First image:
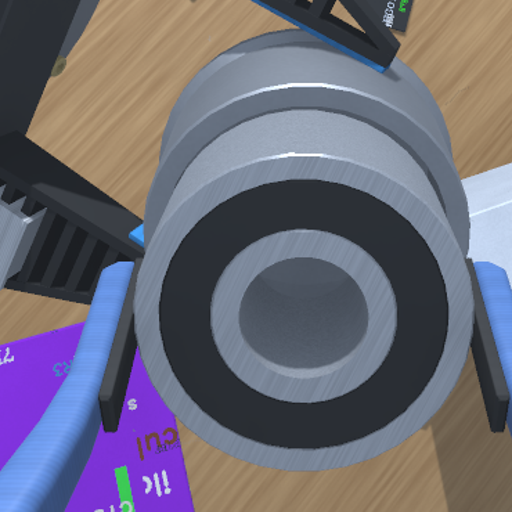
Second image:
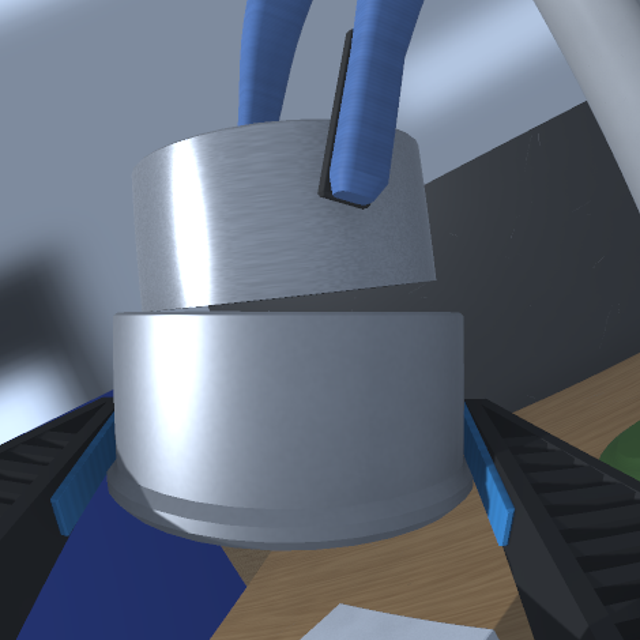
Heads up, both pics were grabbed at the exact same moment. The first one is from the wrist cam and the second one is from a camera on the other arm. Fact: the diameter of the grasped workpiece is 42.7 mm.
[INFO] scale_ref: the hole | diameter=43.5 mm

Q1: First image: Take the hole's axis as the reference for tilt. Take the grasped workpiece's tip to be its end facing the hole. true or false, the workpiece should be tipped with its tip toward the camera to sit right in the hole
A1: true

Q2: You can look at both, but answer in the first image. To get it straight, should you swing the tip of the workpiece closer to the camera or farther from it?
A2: closer
